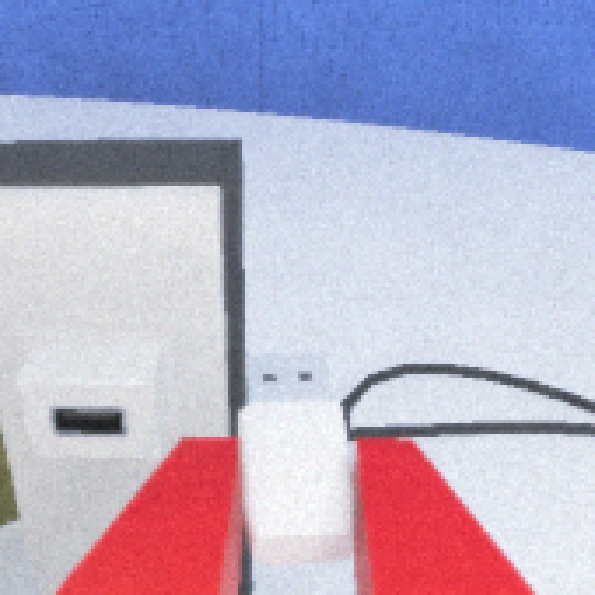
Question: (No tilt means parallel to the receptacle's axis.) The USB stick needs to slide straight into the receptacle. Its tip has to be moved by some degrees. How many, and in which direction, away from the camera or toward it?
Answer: 9 degrees, away from the camera.
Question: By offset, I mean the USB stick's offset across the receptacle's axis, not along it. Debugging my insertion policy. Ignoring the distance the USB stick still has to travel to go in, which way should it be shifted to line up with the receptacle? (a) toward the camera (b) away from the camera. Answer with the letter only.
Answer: b
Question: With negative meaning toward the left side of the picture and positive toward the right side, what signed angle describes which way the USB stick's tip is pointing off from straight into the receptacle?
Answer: -7°
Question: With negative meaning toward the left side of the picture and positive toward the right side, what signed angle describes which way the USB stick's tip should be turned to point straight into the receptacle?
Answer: +7°
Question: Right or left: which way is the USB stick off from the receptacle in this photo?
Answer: It's off to the right.
